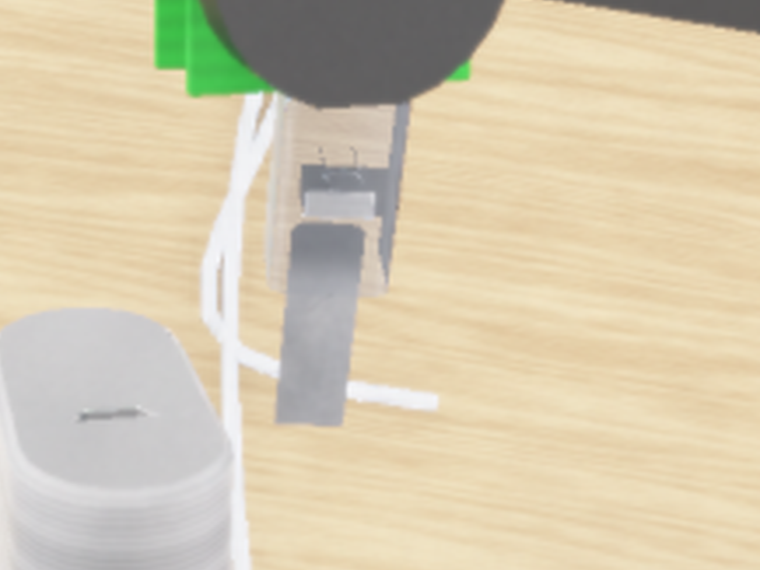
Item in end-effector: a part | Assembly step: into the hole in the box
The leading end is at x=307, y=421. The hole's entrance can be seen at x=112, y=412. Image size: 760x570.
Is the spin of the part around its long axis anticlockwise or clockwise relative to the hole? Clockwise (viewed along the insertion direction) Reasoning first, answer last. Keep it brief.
Across its leading end, its midline runs from x=275, y=420 to x=340, y=423
Matched to the hole, that would run from x=276, y=424 to x=338, y=419
So it's rolled about 11° clockwise
So: clockwise
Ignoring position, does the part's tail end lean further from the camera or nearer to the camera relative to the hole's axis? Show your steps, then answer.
If it were straight, the part would be seen about 64° from end-on
It's seen about 56° from end-on
Its tail end leans 64 - 56 = 8° nearer to the camera, so its leading end points further from the camera
So: nearer
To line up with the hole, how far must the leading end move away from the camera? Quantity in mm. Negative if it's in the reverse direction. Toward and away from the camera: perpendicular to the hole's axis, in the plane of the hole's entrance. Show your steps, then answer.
Leading end at x=307, y=421, hole at x=112, y=412
Gap along the axis ≈ 0.2 mm
Pushed straight in, it lands at x=307, y=424
Its miss has a component of 4.9 px nearer to the camera
Scale that way ≈ 6.44 px/mm
Offset = 4.9 / 6.44 = 0.8 mm
So: 0.8
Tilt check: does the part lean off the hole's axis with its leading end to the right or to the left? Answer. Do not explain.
left
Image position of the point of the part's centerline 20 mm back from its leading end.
x=335, y=158
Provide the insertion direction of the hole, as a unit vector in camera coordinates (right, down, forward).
[0.00, 0.94, 0.34]
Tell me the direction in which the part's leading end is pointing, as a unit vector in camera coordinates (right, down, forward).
[-0.02, 0.88, 0.47]
